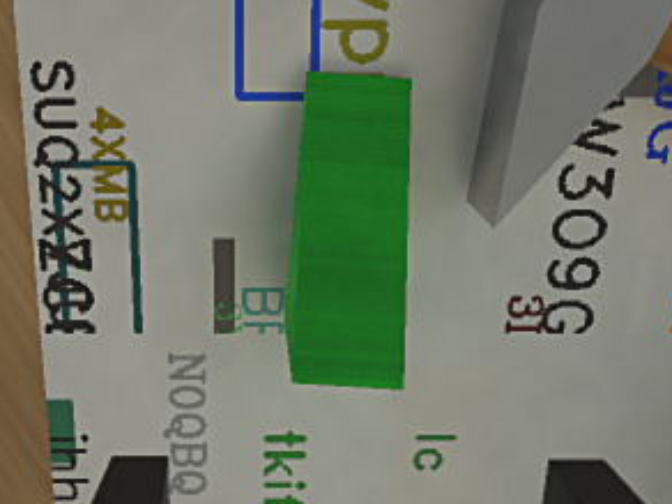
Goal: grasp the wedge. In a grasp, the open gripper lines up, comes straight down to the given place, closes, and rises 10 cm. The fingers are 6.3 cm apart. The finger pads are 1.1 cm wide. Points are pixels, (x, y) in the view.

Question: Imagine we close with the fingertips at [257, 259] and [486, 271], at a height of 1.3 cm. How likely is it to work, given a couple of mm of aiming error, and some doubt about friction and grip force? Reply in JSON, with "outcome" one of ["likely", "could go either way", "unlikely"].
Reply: {"outcome": "likely"}
